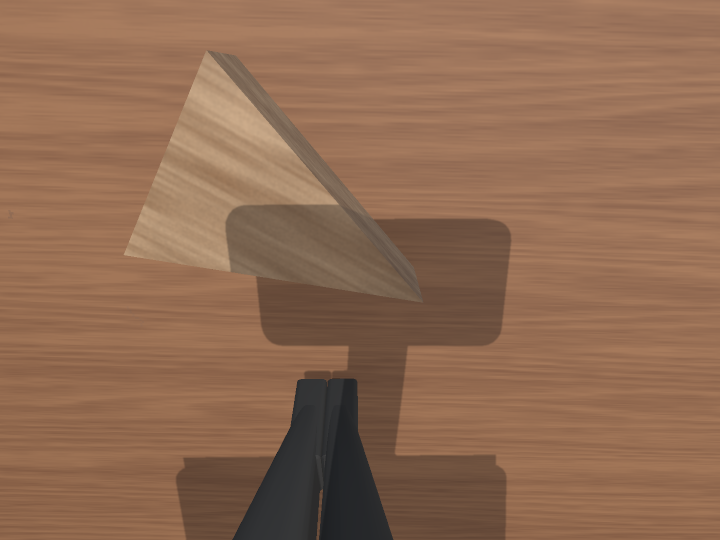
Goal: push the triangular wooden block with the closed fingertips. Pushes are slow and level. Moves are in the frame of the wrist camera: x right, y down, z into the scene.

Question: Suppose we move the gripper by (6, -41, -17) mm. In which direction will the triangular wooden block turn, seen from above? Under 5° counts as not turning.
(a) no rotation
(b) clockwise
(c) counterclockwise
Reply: c

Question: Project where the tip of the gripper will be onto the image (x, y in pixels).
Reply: (349, 234)

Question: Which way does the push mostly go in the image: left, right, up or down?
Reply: up

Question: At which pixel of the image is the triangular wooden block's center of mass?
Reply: (265, 200)

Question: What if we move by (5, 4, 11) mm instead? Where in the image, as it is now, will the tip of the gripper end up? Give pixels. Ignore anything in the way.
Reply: (349, 399)
